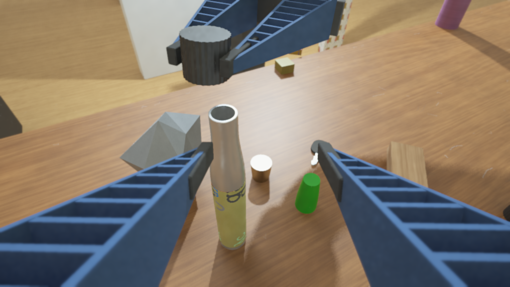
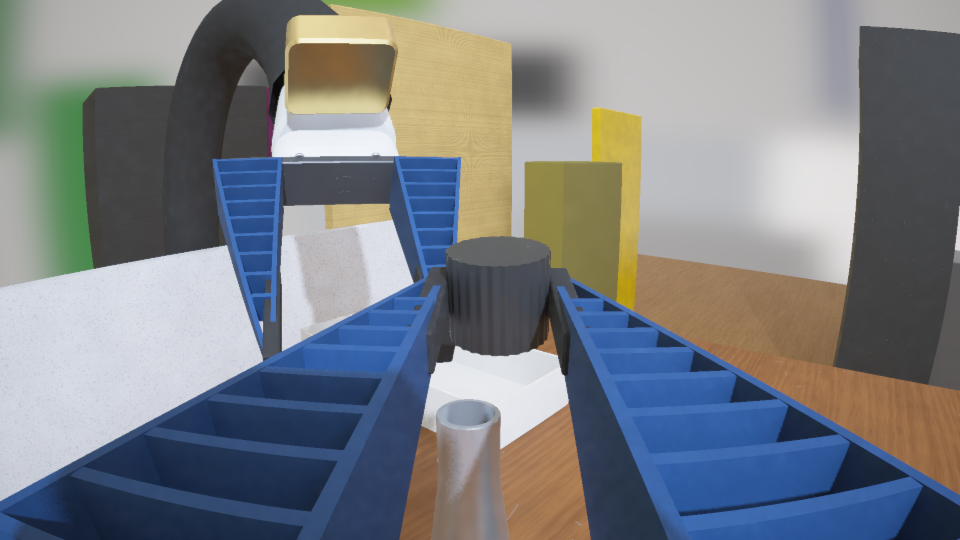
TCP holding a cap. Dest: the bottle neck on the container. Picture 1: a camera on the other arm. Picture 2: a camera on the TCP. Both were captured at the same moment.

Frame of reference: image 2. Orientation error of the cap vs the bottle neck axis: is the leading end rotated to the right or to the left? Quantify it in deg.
Right, 1°
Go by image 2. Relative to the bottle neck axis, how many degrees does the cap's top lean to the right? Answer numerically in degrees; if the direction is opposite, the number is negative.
-1
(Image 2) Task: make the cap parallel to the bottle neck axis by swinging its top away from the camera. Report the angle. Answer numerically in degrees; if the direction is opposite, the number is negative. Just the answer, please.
+6
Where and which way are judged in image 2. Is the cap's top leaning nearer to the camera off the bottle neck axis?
Yes
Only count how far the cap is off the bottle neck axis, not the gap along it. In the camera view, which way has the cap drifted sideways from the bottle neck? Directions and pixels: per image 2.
To the right
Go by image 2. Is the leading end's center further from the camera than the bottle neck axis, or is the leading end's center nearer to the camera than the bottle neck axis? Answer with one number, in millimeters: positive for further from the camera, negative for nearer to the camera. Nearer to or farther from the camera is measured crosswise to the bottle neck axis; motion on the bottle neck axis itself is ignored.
0
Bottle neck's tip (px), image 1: [223, 112]
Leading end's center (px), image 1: [207, 75]
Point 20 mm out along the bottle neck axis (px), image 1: [220, 80]
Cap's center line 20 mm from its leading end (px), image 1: [205, 33]
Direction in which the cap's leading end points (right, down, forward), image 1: [-0.07, 0.78, 0.62]
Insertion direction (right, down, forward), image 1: [-0.02, 0.72, 0.69]
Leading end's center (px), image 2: [499, 333]
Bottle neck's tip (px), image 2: [468, 412]
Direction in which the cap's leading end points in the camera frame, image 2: [0.02, 0.95, 0.32]
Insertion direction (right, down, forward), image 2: [0.00, 0.98, 0.22]
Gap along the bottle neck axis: 21 mm
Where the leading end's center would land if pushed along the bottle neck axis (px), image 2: [498, 413]
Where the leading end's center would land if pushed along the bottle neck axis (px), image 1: [210, 109]
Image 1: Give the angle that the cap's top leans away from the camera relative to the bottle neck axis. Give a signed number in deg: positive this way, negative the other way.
+5
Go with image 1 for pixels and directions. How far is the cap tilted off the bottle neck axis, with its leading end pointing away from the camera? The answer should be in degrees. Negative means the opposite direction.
-5
